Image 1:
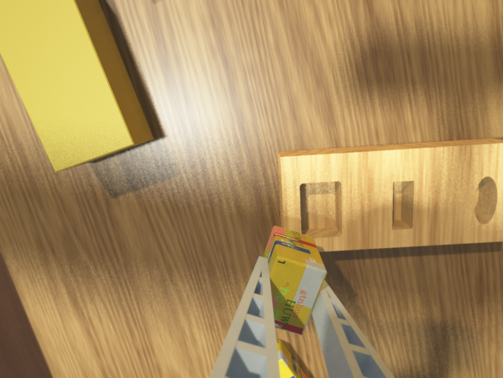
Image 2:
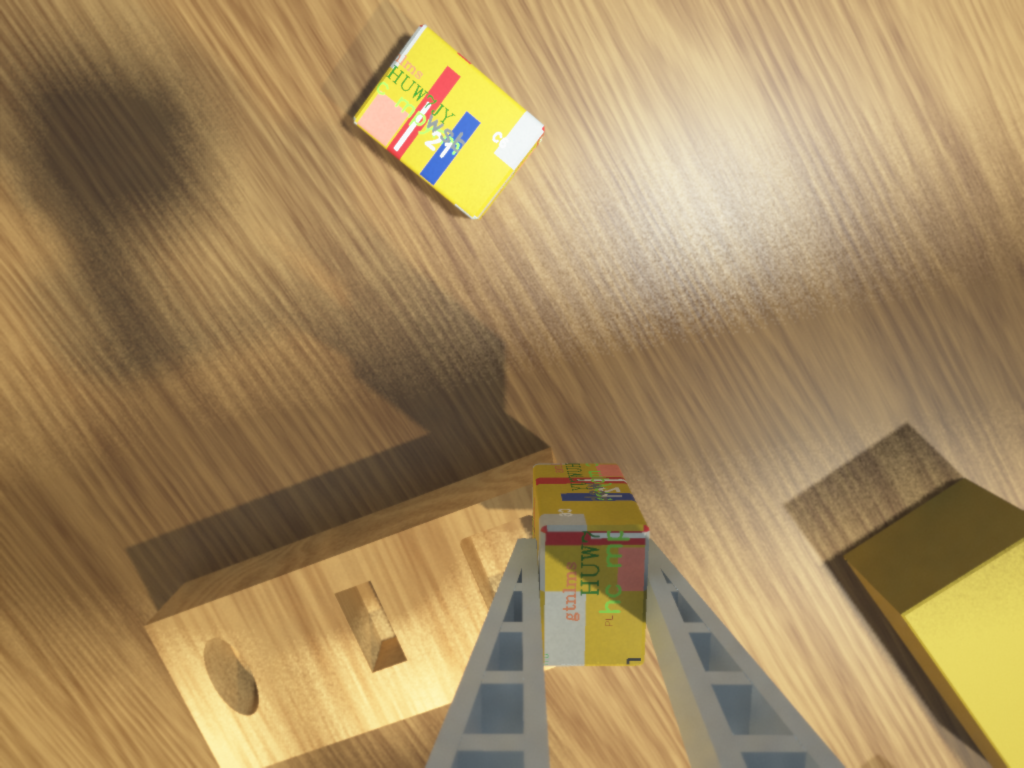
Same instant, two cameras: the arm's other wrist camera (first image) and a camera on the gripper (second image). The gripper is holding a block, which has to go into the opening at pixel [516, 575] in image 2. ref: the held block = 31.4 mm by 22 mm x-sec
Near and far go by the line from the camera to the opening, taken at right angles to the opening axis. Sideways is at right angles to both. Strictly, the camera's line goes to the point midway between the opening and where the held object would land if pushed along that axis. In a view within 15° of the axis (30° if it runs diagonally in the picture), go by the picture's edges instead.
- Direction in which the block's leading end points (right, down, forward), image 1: [0.03, -0.21, 0.98]
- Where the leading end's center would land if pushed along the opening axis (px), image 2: (569, 492)
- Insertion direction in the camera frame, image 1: [0.01, -0.21, 0.98]
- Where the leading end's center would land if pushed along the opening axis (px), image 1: (281, 243)

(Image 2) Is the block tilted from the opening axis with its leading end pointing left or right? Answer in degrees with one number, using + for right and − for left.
-1

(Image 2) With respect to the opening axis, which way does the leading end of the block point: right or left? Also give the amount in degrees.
Left, 1 degree
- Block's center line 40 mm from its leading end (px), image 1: (289, 295)

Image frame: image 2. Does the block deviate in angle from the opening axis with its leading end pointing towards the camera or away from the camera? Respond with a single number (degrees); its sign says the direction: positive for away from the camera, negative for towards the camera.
0

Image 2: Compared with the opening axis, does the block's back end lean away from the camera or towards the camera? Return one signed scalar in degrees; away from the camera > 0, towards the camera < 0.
0
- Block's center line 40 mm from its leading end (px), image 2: (592, 594)
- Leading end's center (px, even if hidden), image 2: (574, 520)
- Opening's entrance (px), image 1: (321, 210)

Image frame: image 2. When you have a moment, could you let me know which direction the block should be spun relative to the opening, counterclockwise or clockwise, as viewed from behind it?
Counterclockwise

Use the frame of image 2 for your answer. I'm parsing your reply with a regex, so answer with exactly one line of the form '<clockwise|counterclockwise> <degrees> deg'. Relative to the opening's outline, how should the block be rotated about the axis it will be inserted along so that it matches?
counterclockwise 21 deg
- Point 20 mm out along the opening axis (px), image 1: (328, 220)
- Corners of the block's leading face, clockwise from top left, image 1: (274, 226), (311, 238), (293, 287), (257, 276)
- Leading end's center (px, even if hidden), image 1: (284, 257)
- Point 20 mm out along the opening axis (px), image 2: (515, 610)

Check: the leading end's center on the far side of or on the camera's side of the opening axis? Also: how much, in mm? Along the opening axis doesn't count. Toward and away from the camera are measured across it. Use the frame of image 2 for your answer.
Camera's side, 24.7 mm

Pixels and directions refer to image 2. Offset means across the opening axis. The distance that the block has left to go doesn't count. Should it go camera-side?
No.
